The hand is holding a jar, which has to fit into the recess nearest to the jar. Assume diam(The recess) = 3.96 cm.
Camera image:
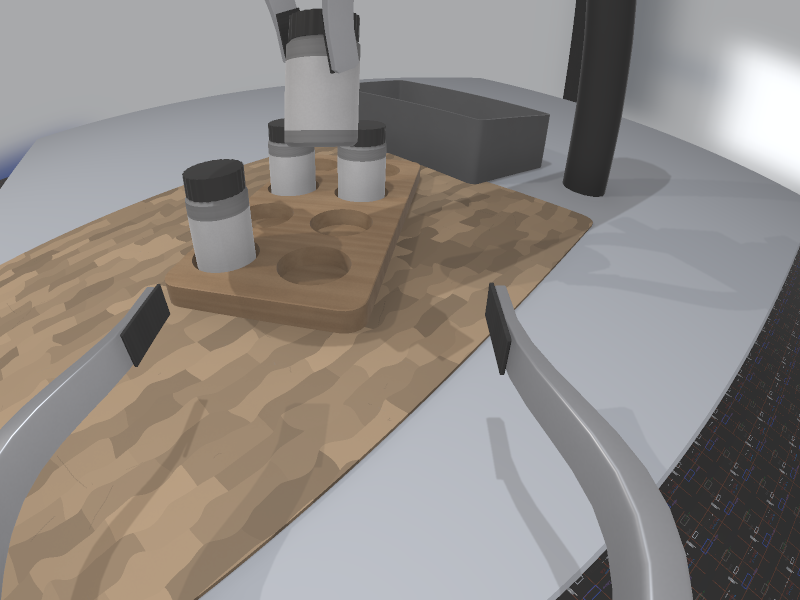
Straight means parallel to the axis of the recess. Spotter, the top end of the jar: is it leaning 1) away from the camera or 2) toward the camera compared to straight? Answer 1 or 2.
1
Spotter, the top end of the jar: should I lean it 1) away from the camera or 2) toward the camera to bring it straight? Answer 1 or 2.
2
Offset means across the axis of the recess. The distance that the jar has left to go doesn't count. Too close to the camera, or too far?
Too far.
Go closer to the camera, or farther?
Closer.
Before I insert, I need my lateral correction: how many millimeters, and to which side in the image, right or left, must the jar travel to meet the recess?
6.0 mm, left
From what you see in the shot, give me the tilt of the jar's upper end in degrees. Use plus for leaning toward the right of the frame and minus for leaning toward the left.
2°
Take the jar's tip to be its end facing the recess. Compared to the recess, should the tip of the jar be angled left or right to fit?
Right.
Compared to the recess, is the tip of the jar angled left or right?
Left.
